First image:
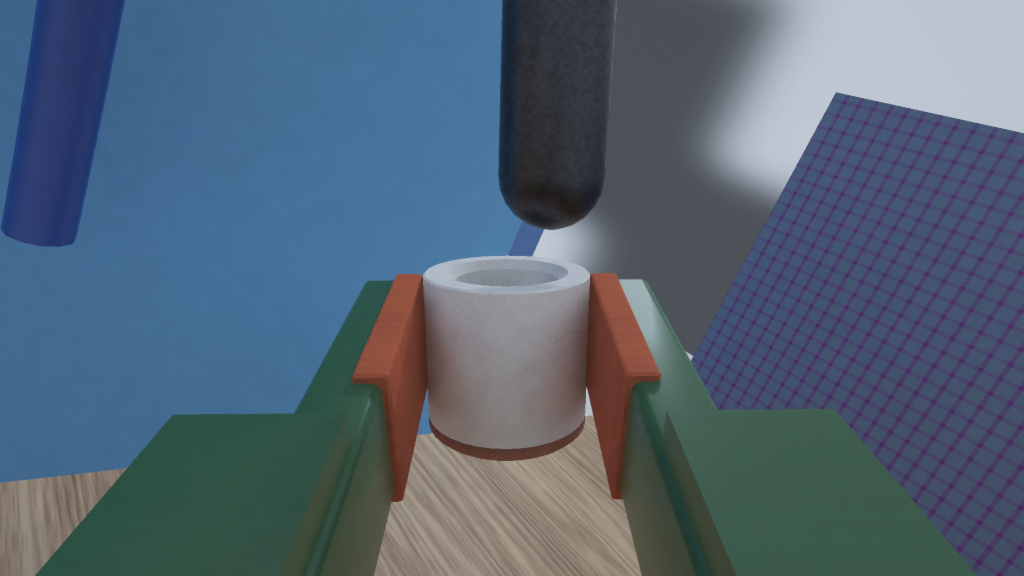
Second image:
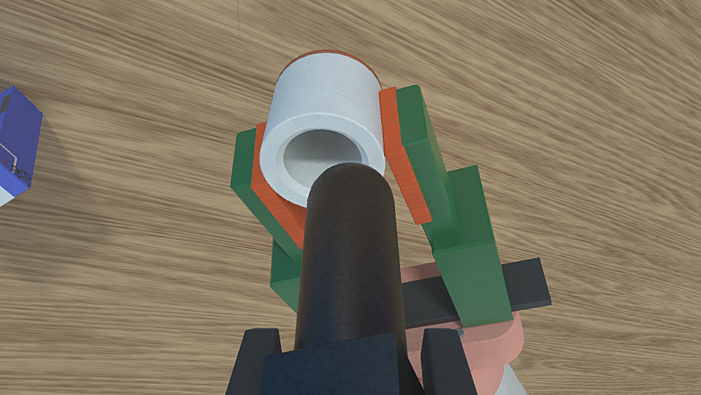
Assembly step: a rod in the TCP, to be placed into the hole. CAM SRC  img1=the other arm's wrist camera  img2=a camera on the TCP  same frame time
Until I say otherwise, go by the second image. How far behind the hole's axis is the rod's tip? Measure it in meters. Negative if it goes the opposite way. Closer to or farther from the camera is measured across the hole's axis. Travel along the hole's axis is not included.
-0.0042

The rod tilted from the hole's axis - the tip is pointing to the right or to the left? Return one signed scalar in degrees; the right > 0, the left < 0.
-1.5

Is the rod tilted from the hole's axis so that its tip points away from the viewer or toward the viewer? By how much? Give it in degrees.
Away, 1.2°
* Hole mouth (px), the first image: (506, 271)
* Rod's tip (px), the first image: (548, 228)
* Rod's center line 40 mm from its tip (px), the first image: (557, 30)
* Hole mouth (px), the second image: (322, 165)
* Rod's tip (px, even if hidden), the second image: (350, 178)
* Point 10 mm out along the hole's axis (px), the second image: (319, 188)
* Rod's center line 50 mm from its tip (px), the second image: (350, 334)
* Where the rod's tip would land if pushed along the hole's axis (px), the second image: (351, 156)
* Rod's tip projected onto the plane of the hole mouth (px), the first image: (548, 270)
